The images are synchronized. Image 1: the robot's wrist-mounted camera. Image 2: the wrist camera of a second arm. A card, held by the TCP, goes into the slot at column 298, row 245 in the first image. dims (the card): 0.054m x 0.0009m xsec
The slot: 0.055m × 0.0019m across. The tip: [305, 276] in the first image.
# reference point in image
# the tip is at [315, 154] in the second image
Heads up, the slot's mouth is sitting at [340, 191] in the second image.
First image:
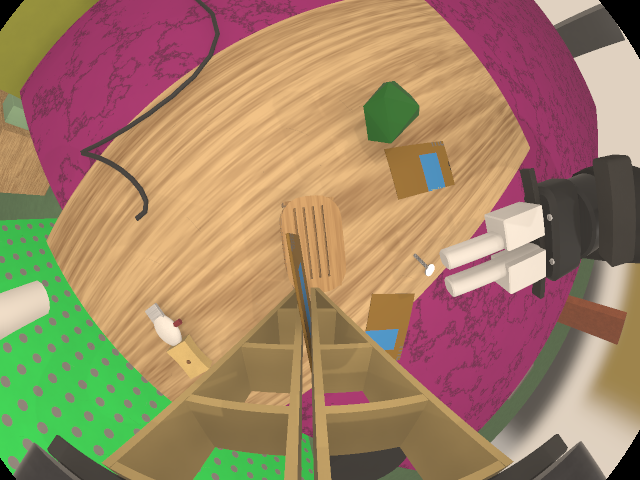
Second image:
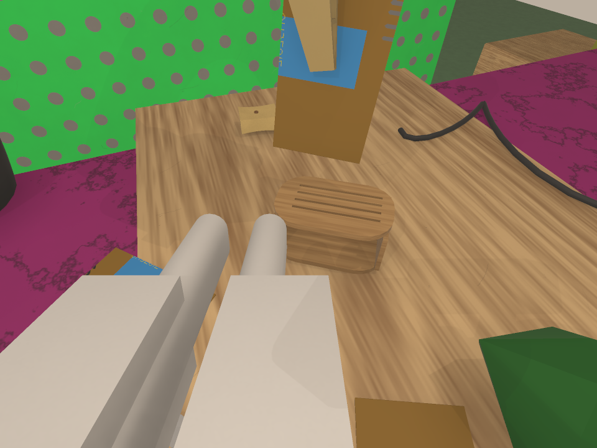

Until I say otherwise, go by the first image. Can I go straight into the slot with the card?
No. Tilt the card's back end 9° to the right and 4° toward the bottom of the picture, pivoting on its tip. Roll it 2° clockwise, as seen from its back end. Move the card 1.4 mm to the left and 17.8 mm toward the top of the picture. Then push it straight in.
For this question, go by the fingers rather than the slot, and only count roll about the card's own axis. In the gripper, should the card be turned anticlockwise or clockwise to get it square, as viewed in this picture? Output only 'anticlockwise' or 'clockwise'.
clockwise
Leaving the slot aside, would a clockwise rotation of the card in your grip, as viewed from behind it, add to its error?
No
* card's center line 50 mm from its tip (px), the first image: [304, 295]
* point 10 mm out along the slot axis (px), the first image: [300, 246]
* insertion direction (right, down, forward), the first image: [-0.17, -0.10, 0.98]
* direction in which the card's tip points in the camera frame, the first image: [-0.02, -0.03, 1.00]
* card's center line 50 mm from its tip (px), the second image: [330, 67]
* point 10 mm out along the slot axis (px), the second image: [342, 179]
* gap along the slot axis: 25.4 mm
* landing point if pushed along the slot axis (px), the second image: [314, 186]
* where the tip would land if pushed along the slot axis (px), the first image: [300, 268]
